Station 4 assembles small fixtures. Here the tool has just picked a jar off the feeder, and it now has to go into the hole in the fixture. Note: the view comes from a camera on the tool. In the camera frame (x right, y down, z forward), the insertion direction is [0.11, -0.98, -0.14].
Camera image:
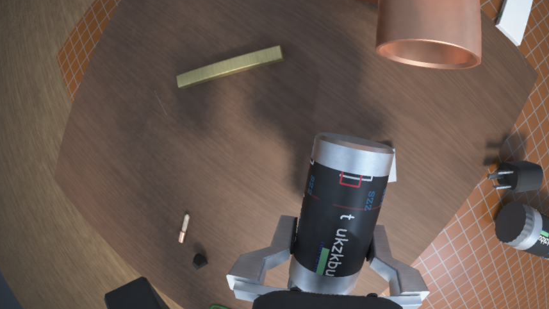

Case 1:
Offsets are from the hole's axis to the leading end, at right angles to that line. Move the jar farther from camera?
No
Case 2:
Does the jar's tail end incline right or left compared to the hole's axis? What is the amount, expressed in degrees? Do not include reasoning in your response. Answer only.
4° left
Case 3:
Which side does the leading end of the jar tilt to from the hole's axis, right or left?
right
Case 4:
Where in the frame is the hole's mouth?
(428, 56)
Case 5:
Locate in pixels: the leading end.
(355, 140)
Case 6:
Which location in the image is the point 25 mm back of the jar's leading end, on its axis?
(345, 185)
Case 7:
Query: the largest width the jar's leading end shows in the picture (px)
73
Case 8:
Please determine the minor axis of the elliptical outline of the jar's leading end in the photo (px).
7
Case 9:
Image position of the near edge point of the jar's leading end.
(350, 142)
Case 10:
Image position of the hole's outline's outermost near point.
(435, 44)
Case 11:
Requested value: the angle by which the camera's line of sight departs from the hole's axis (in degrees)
76
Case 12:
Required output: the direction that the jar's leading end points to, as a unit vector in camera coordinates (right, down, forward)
[0.18, -0.97, -0.14]
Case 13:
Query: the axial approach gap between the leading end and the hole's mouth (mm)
45.7
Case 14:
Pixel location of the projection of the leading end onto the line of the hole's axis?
(417, 151)
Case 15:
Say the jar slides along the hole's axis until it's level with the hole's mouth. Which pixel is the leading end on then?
(365, 53)
